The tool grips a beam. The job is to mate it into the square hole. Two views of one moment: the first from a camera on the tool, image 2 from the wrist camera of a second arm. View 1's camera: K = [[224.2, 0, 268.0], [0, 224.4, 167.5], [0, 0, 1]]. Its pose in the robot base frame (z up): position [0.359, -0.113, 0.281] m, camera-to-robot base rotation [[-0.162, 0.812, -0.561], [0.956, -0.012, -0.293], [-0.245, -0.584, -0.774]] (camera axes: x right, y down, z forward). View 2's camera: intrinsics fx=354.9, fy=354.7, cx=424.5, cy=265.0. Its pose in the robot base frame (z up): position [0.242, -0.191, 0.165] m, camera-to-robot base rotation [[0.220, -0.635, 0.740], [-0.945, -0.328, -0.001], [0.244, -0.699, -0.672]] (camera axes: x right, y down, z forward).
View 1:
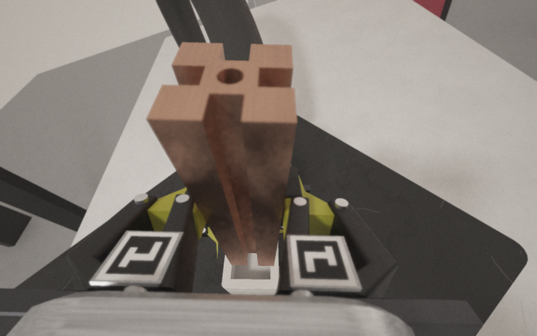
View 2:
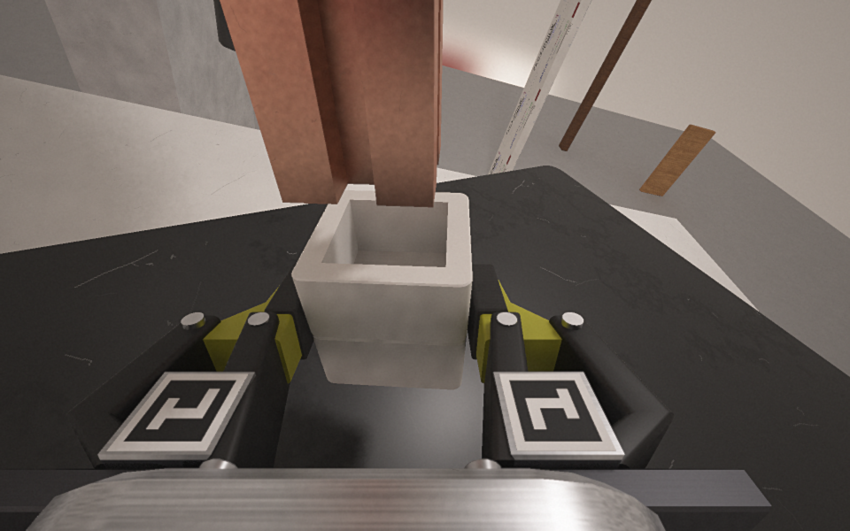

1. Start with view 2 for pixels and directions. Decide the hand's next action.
Move the beam 3 mm right and 5 mm farther from the camera. Then push it straight in.
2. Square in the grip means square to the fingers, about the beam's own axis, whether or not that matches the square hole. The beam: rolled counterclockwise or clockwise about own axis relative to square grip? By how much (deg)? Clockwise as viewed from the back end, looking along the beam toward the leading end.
0°
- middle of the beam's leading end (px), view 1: (253, 243)
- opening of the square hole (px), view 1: (251, 258)
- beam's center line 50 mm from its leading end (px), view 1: (250, 218)
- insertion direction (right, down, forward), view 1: [-0.01, 0.57, 0.82]
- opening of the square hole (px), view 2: (391, 229)
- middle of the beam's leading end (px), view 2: (371, 170)
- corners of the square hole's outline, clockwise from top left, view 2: (349, 199), (448, 202), (445, 267), (321, 262)
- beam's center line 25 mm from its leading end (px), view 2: (356, 42)
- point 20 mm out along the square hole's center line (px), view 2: (385, 159)
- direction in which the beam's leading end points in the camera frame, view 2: [0.01, 0.76, 0.65]
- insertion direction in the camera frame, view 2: [0.01, 0.76, 0.65]
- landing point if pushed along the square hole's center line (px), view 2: (379, 240)
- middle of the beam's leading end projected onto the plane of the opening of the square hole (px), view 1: (254, 250)
